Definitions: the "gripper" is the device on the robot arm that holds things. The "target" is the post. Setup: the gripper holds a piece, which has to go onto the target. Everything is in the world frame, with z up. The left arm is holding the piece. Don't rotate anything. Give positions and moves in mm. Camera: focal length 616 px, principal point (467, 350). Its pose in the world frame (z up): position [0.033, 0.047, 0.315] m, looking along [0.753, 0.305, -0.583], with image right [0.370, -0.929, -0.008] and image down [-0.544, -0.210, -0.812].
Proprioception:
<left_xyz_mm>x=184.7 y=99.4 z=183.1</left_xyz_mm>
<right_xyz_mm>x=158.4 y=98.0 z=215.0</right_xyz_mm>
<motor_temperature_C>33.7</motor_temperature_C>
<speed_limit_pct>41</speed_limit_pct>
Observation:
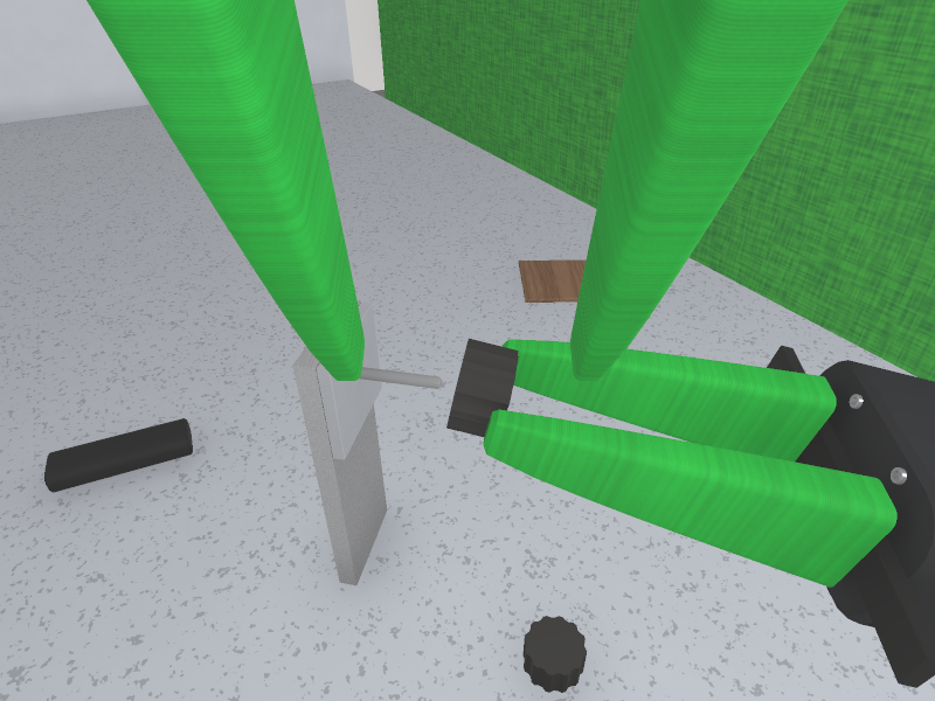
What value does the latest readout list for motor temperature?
33.7 C
